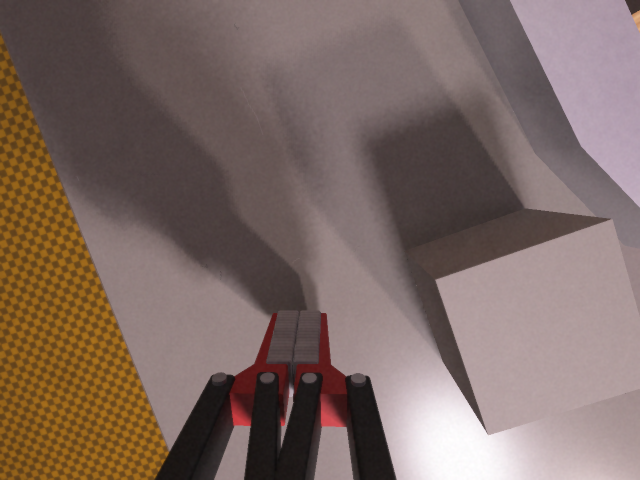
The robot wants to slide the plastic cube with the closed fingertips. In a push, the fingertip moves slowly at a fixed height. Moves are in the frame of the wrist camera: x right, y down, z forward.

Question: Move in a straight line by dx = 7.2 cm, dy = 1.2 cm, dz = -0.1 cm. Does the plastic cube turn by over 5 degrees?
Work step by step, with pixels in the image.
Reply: The push goes from (300, 326) to (475, 356).
In the image, it goes mostly right.
The center of mass is at (509, 305). Projected to the push's height, it's at (491, 293).
The push's line passes below the center of mass.
Pushing right, below the center of mass, turns it counterclockwise.
Answer: Yes.

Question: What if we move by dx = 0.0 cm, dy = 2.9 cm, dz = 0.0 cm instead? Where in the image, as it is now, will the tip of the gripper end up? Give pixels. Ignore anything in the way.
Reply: (300, 395)

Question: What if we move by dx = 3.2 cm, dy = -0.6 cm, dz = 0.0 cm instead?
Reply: (378, 312)

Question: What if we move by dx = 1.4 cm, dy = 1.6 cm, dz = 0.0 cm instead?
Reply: (334, 365)

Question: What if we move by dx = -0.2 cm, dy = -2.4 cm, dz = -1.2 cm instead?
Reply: (294, 272)
